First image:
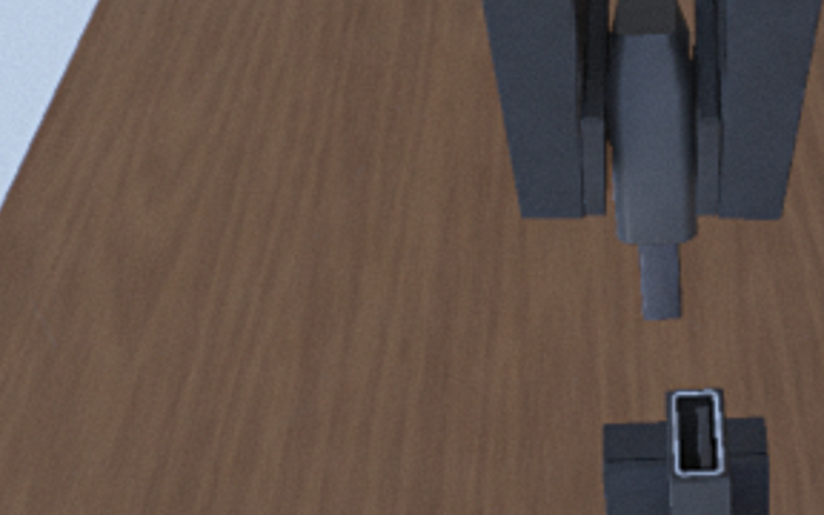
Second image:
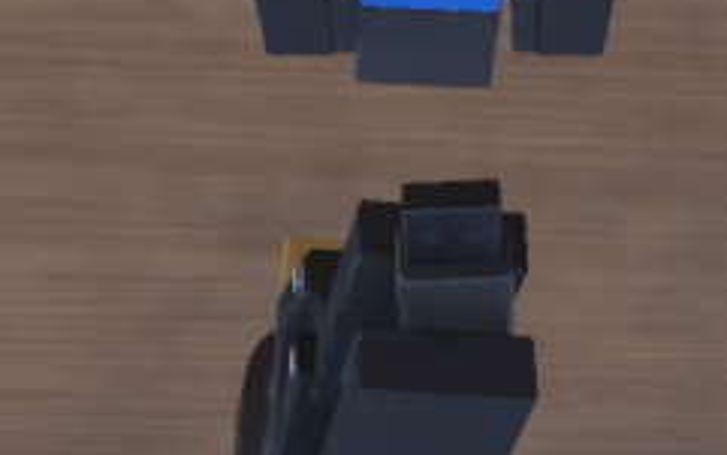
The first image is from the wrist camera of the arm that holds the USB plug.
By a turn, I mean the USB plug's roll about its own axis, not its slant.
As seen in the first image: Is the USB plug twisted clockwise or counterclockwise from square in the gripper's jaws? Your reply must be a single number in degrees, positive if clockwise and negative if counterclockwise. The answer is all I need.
0

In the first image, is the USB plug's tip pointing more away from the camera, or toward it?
Away
